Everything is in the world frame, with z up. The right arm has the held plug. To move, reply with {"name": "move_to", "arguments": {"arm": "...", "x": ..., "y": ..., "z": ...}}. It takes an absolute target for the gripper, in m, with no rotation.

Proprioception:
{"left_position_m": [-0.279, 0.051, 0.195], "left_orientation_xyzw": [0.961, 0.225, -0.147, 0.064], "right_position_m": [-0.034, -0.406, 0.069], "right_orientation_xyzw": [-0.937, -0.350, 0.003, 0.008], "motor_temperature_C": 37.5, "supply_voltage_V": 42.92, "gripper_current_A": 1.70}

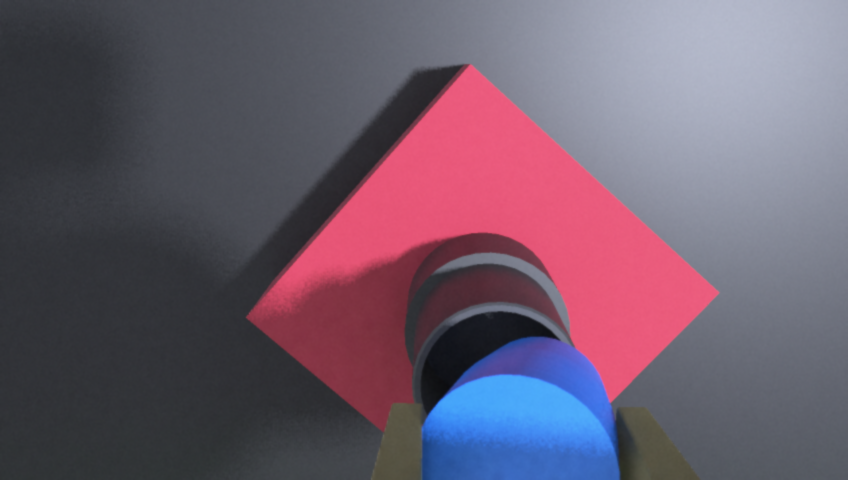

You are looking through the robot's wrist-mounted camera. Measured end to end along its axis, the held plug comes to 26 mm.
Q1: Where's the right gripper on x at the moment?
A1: -0.034 m

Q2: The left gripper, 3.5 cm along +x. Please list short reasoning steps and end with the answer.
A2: Now at [-0.279, 0.051, 0.195]
Move by [0.035, 0.000, 0.000]
x: -0.279 + 0.035 = -0.244
y: 0.051 + 0.000 = 0.051
z: 0.195 + 0.000 = 0.195
Final answer: {"name": "move_to", "arguments": {"arm": "left", "x": -0.244, "y": 0.051, "z": 0.195}}

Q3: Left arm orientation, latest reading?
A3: [0.961, 0.225, -0.147, 0.064]
